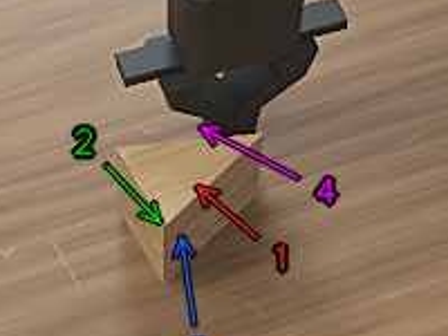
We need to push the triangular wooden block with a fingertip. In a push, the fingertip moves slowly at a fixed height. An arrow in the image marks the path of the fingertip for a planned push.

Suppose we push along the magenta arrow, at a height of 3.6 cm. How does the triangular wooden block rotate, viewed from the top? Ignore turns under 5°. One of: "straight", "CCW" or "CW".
CCW

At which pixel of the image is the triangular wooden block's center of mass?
(180, 199)

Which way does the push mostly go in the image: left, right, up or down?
left
